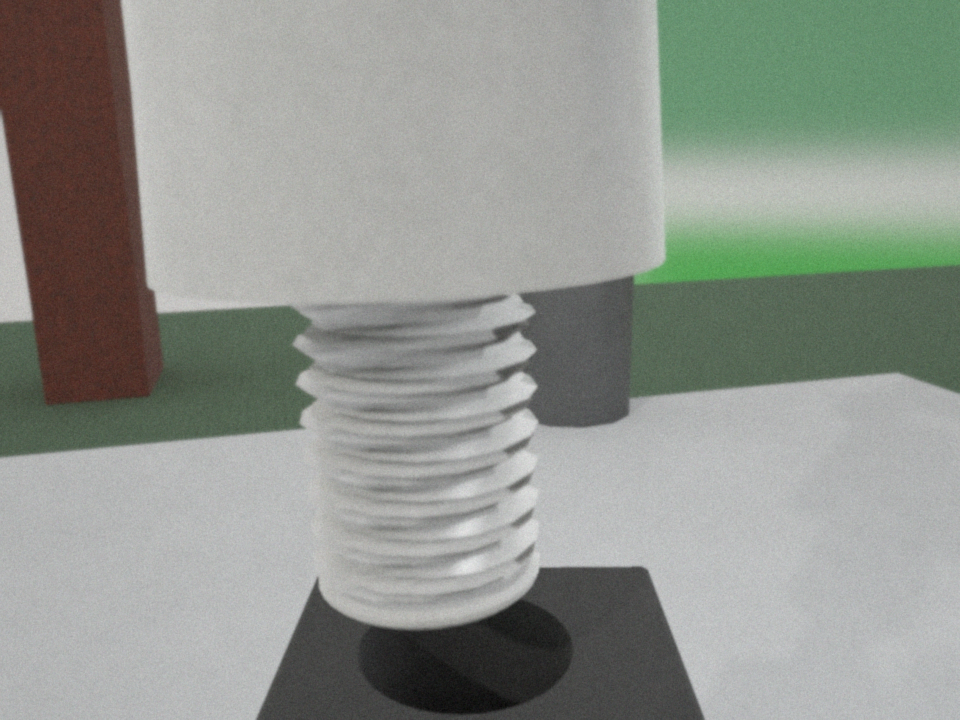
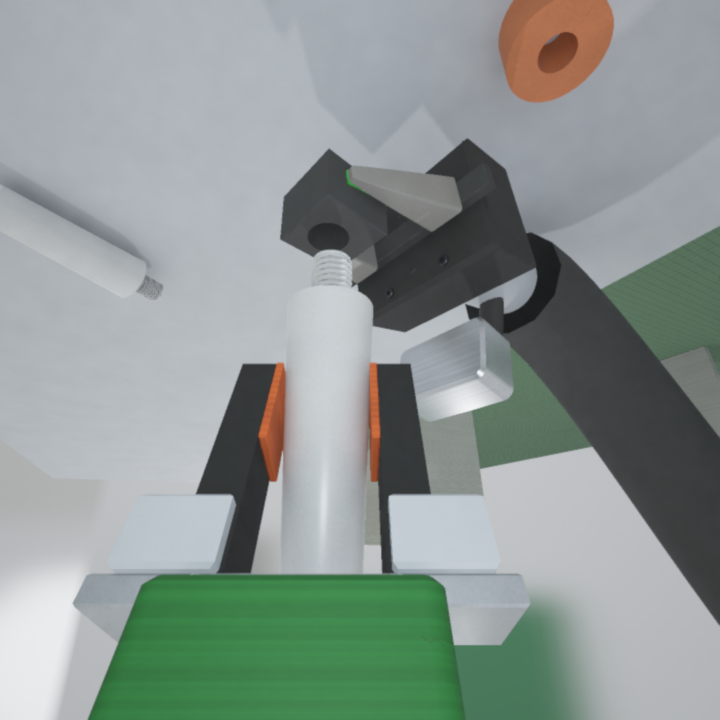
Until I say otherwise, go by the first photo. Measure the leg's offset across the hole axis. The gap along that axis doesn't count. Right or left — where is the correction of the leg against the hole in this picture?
Right

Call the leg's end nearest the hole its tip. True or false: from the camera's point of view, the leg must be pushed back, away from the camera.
True

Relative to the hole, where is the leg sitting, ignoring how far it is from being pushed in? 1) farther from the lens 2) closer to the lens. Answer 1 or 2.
2

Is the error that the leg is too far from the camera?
No
